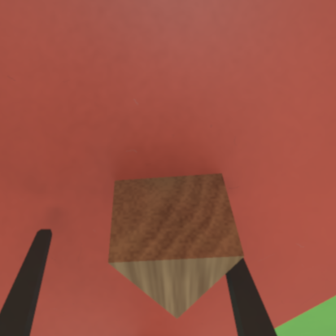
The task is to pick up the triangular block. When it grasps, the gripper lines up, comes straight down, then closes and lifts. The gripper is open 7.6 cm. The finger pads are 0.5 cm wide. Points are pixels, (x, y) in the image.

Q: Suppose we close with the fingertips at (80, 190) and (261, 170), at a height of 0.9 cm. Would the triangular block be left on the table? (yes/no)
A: yes
